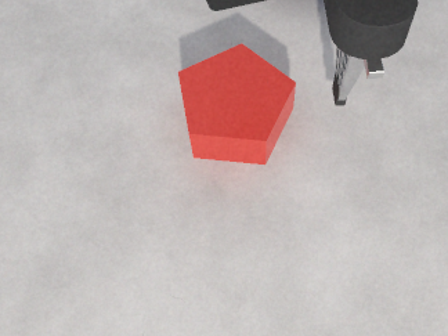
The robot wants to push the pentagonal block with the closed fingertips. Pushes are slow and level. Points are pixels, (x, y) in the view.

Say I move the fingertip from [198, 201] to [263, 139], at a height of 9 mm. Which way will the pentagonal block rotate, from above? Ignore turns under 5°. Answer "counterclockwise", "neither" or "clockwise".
counterclockwise
